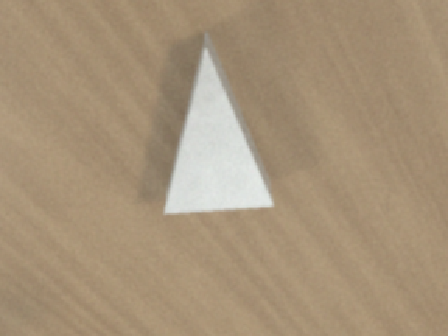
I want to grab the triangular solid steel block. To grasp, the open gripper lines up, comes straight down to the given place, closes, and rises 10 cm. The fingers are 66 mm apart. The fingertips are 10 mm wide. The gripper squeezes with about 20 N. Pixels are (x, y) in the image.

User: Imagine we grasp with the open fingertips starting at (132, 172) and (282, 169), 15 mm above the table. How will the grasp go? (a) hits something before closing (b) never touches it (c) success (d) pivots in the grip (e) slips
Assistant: c
